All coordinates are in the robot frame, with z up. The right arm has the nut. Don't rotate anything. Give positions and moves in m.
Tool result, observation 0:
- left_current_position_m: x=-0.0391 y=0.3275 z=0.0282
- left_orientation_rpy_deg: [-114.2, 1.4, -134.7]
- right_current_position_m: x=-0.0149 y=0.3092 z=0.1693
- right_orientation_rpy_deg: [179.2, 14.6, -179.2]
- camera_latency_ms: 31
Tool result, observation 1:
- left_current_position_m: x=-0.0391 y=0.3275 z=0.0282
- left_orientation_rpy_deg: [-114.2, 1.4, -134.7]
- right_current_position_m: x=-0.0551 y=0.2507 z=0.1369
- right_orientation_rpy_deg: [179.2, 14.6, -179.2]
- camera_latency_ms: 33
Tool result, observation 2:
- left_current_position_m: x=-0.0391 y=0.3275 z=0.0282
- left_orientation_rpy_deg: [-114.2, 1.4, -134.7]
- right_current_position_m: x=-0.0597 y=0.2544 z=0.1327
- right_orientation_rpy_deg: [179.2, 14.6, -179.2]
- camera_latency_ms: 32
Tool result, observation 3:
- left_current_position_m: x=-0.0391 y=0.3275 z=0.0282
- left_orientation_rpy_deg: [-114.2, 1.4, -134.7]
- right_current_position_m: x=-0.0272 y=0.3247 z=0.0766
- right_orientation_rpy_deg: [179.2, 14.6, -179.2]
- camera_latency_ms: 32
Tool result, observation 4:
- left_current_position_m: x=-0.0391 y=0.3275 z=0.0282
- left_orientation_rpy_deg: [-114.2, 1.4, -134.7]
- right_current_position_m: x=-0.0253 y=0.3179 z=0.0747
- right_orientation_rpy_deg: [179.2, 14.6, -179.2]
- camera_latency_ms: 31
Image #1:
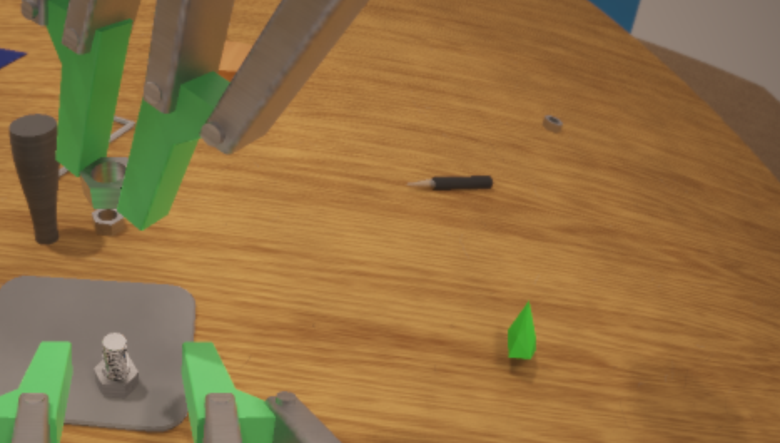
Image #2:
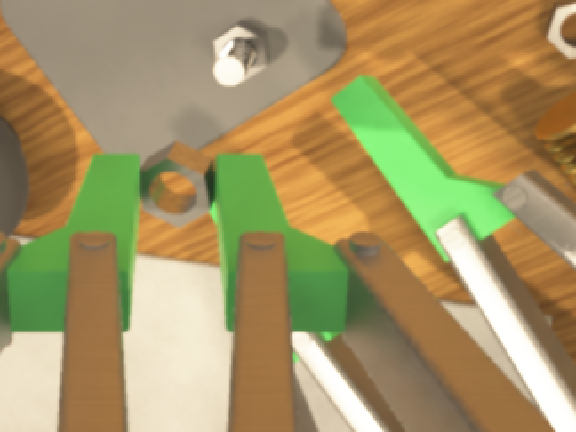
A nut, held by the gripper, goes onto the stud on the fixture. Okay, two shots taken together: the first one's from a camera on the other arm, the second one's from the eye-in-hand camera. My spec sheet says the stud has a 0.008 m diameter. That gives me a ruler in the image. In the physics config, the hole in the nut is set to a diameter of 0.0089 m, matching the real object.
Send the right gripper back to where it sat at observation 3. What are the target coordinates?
x=-0.0272 y=0.3247 z=0.0766

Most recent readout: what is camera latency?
31 ms

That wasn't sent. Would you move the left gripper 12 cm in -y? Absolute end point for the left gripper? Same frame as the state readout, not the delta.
x=-0.0391 y=0.2075 z=0.0282
